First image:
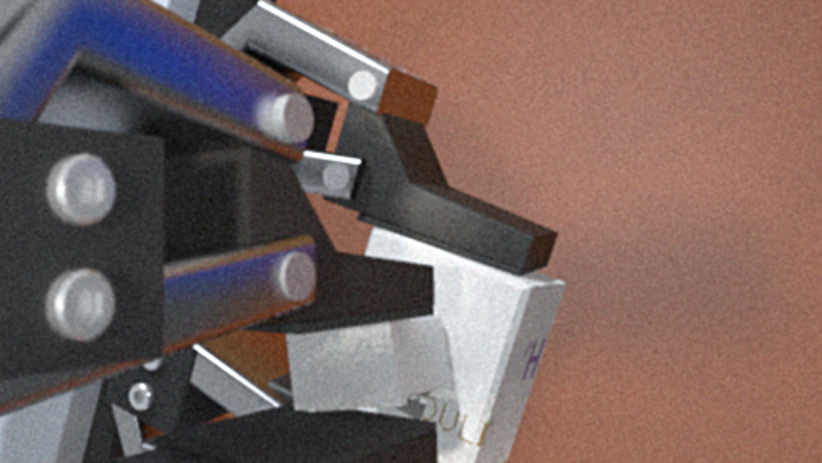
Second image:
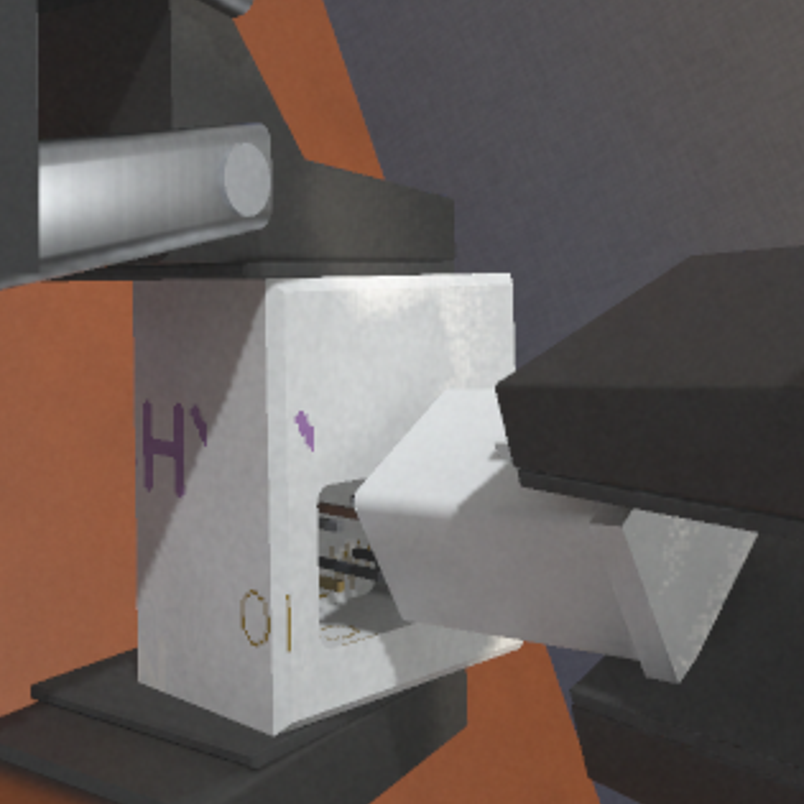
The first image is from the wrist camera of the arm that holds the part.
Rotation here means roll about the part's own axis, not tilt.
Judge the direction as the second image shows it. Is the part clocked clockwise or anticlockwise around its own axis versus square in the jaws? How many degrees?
anticlockwise, 8.7°
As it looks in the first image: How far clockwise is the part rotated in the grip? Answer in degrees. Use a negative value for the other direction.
-8.7
